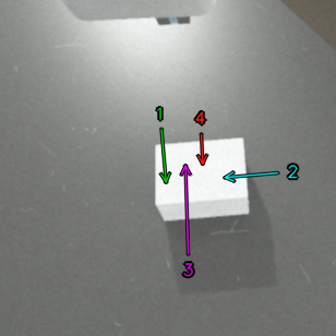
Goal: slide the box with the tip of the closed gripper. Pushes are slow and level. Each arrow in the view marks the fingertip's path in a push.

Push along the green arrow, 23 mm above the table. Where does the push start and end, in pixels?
From (161, 128) to (165, 182)

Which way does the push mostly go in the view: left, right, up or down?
down

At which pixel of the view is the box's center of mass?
(203, 180)

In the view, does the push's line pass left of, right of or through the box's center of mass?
Left of it

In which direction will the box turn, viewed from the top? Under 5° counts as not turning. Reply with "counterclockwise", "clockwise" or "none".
counterclockwise
